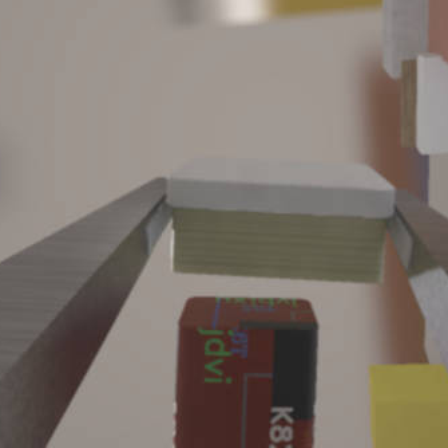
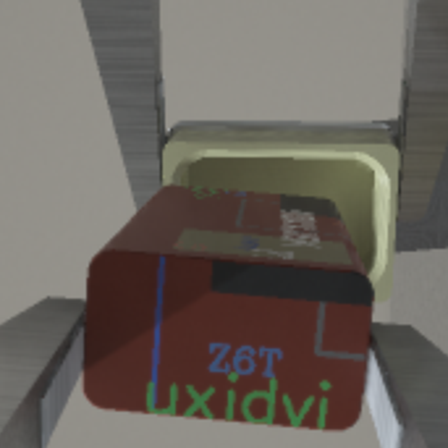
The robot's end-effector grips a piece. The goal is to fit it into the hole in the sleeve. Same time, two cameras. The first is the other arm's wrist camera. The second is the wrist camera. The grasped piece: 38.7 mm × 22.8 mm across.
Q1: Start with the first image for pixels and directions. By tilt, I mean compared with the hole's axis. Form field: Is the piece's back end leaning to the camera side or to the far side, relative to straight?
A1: The back end leans 5° to the camera side.
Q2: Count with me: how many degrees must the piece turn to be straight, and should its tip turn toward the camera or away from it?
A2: 5 degrees, toward the camera.
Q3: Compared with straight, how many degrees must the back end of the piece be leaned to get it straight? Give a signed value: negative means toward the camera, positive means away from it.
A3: +5°
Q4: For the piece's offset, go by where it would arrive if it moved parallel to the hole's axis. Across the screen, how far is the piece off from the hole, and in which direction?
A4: 7.4 mm to the left
